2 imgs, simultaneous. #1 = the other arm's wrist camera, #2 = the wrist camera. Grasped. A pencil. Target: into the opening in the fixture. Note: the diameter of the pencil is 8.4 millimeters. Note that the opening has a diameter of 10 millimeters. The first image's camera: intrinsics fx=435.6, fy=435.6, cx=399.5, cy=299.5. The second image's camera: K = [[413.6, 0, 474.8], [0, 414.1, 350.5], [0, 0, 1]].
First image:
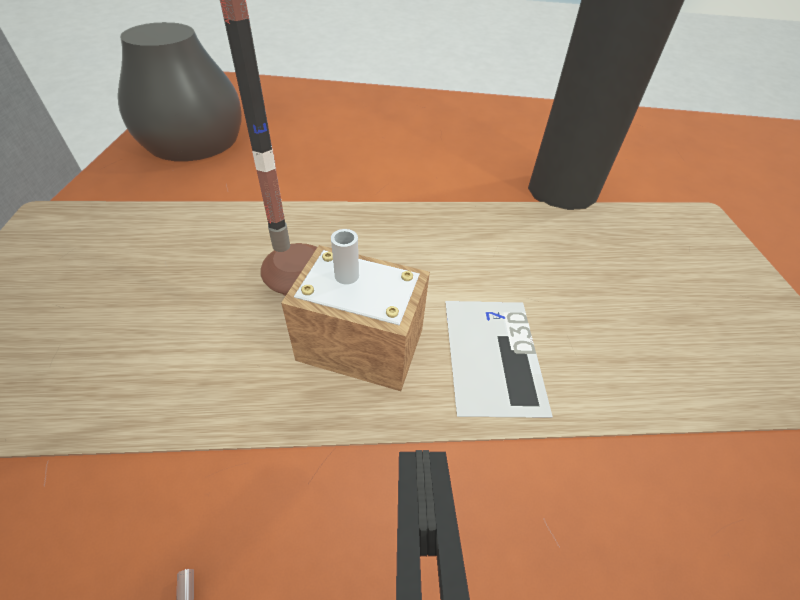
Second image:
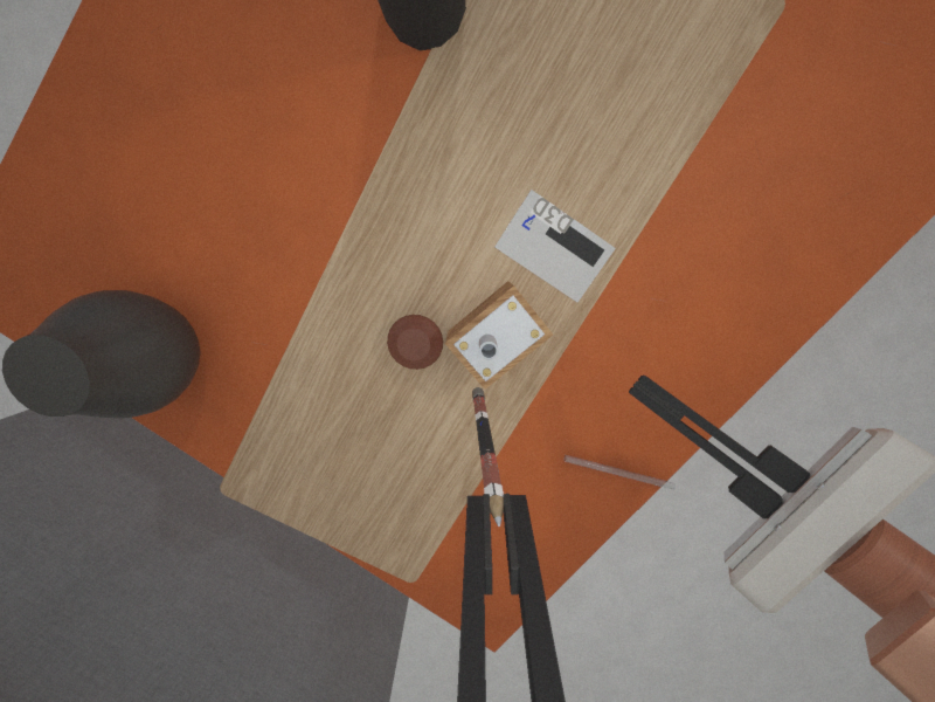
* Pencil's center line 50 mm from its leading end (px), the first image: [263, 153]
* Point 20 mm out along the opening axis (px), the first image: [342, 204]
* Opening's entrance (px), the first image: [344, 237]
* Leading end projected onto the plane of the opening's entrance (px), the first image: [282, 249]
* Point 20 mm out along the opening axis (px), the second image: [490, 358]
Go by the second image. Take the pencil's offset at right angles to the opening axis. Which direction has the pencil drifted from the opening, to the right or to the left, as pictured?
It has drifted to the left.
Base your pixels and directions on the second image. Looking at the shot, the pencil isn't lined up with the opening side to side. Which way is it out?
Left
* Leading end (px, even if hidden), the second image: [477, 392]
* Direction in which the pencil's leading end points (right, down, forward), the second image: [-0.05, -0.23, 0.97]
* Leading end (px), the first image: [281, 247]
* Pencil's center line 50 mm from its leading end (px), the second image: [482, 420]
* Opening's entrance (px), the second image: [488, 350]
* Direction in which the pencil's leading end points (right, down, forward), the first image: [-0.07, 0.64, 0.77]
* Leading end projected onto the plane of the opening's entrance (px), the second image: [477, 392]
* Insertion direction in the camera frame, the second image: [0.00, -0.23, 0.97]
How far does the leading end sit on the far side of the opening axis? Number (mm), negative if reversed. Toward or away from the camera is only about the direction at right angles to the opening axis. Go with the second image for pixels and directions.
+29
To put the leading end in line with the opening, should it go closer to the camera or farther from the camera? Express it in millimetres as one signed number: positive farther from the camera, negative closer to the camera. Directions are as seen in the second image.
-29
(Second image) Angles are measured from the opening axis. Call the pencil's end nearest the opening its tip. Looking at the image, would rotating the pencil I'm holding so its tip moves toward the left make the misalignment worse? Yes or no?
Yes
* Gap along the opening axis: 1 mm
